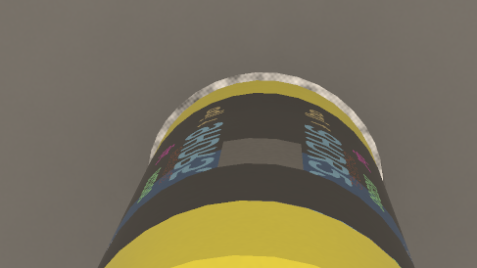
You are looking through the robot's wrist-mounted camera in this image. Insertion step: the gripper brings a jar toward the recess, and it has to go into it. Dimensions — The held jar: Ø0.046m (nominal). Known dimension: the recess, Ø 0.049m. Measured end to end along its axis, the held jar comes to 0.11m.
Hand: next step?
It's lined up and straight, so slide it straight in.

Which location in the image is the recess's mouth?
(263, 191)

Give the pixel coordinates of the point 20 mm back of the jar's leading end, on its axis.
(262, 224)

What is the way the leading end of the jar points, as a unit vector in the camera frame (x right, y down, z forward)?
[0.04, -0.09, 0.99]

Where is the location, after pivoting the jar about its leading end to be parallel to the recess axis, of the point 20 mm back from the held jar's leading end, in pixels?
(262, 224)

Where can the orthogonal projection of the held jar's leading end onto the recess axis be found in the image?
(263, 194)

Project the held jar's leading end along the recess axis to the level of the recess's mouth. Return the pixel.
(264, 188)
